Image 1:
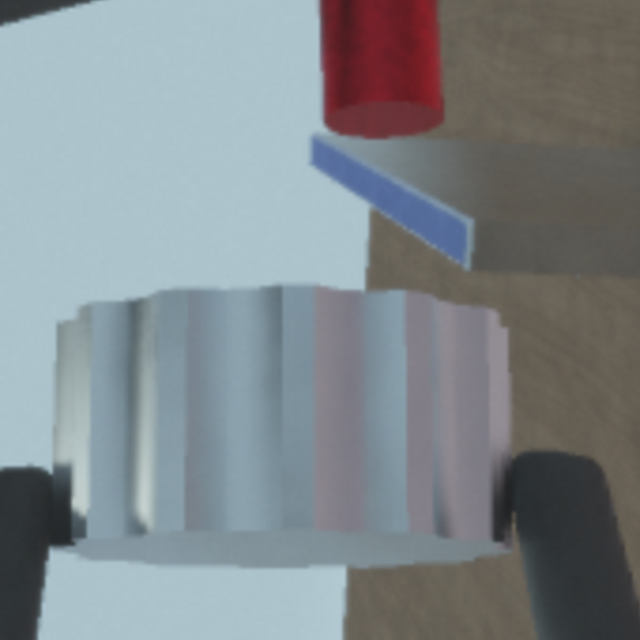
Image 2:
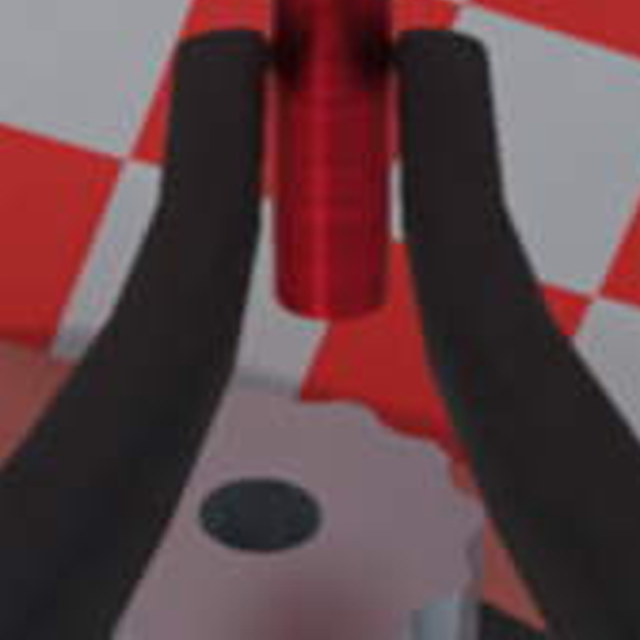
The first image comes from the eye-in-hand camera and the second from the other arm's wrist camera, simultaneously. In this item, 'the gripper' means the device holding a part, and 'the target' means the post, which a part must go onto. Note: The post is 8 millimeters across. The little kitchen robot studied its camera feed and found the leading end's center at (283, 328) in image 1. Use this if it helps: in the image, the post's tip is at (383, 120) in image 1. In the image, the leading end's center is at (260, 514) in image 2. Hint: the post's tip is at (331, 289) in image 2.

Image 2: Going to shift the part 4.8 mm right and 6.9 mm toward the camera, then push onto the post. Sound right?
Not yet. That move goes the wrong way. Tilt the part's tail end 2 deg right, pivoting on its leading end. Move the part 4.8 mm right and 6.9 mm away from the camera. Then slide it straight on.
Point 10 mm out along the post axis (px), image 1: (389, 267)
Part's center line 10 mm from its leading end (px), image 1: (282, 480)
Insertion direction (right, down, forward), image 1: [-0.03, -0.95, 0.31]
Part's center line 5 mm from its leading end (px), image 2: (257, 579)
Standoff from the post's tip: 12.7 mm
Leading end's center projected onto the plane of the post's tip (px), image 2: (258, 348)
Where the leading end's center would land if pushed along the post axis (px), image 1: (278, 144)
